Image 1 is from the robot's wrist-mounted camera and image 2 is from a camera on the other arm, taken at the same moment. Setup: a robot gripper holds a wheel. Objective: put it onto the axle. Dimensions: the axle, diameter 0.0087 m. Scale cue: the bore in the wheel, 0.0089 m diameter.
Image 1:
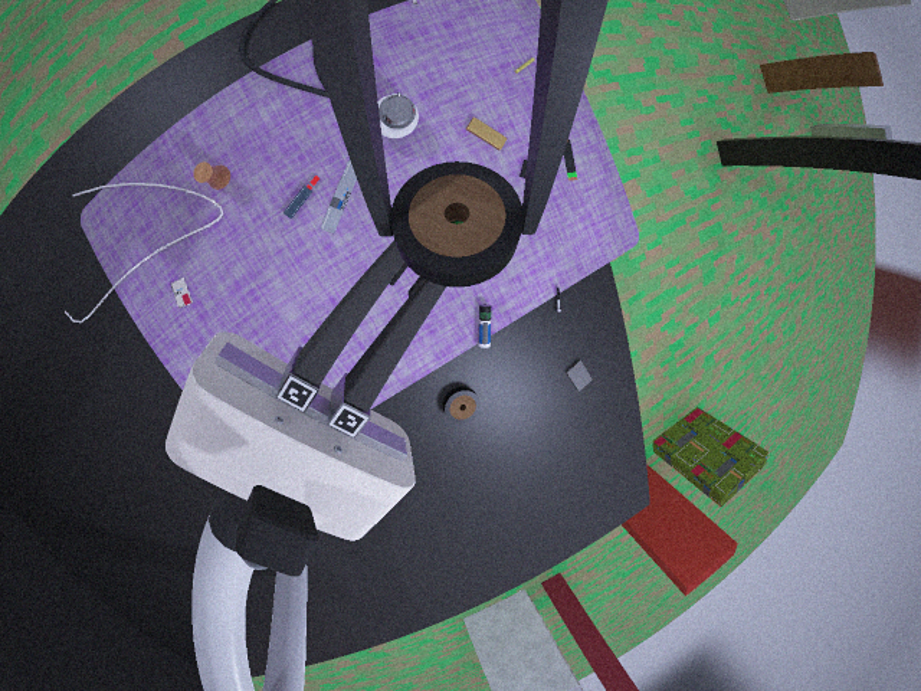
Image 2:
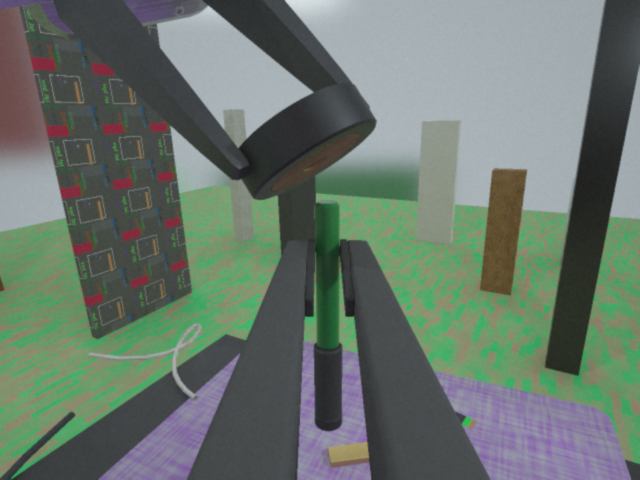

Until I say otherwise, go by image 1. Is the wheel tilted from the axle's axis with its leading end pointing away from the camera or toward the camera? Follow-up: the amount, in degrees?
away, 21°
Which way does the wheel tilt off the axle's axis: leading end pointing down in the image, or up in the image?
down
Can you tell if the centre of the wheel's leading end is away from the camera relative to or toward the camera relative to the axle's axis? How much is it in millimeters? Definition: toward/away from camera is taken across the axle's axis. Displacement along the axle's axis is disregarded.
toward, 4.4 mm
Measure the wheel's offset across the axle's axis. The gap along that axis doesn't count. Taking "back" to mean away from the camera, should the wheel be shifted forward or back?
back
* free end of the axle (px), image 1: [458, 229]
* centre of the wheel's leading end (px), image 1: [457, 230]
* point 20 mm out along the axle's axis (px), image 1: [474, 231]
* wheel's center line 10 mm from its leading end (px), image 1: [457, 217]
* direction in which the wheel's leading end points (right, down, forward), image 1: [0.00, 0.19, 0.98]
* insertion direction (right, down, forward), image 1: [-0.29, -0.32, 0.90]
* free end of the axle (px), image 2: [327, 201]
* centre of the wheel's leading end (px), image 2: [316, 163]
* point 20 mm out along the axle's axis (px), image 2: [326, 141]
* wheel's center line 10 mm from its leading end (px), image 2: [300, 137]
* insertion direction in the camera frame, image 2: [0.01, 0.96, 0.30]
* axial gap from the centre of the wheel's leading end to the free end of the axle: 13.1 mm
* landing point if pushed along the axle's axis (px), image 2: [316, 203]
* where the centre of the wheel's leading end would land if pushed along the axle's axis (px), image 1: [448, 229]
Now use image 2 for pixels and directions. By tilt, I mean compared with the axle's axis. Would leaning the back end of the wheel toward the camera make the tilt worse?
No
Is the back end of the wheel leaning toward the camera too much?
No
